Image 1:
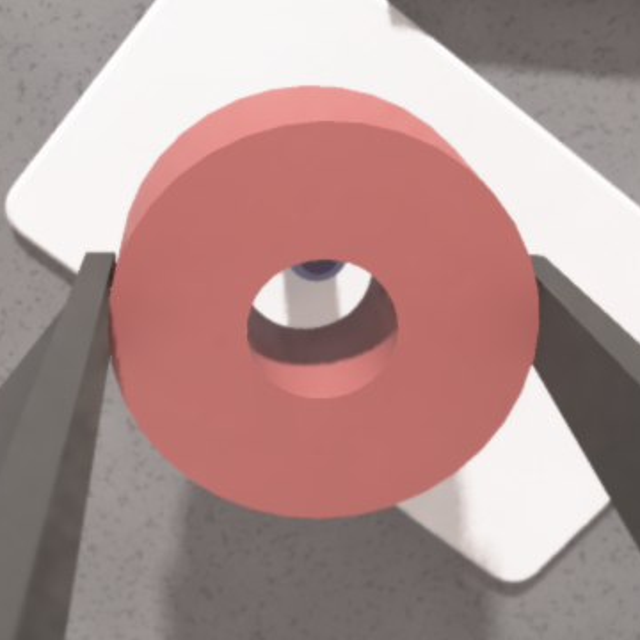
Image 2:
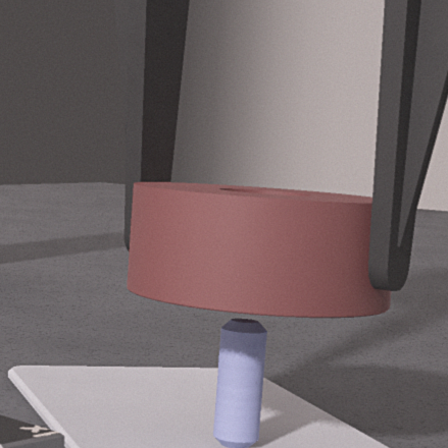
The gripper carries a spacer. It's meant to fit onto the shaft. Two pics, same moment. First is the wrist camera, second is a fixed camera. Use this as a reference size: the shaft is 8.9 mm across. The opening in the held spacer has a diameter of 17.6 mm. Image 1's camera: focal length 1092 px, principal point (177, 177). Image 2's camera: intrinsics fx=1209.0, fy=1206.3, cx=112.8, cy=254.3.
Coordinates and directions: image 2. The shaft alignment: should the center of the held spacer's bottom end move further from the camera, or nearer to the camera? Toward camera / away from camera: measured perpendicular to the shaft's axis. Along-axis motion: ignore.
further
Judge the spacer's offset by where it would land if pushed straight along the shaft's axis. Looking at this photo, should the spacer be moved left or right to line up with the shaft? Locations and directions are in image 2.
It should be moved left.
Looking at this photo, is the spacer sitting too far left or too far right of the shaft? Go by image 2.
It's sitting too far right.
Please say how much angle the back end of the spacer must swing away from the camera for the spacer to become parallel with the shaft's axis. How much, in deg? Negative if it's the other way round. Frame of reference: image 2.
0.0
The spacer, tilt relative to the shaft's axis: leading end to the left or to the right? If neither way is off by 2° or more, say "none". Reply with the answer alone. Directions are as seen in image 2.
none
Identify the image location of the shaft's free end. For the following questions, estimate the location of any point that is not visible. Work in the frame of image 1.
(318, 256)
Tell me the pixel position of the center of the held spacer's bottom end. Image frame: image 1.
(305, 268)
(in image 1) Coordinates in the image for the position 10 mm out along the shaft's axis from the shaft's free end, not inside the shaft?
(326, 282)
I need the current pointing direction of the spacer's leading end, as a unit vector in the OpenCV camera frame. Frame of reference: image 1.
[0.02, -0.28, 0.96]
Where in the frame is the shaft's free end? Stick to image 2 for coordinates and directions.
(244, 320)
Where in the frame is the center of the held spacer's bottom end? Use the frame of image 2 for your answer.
(256, 297)
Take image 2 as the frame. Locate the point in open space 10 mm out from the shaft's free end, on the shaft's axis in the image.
(248, 269)
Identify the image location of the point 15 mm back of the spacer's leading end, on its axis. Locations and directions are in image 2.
(262, 219)
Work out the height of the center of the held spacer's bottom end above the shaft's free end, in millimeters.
4.9
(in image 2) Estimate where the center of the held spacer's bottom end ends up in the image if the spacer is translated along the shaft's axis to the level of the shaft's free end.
(254, 322)
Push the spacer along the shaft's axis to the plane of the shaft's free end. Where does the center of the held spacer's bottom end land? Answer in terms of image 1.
(302, 255)
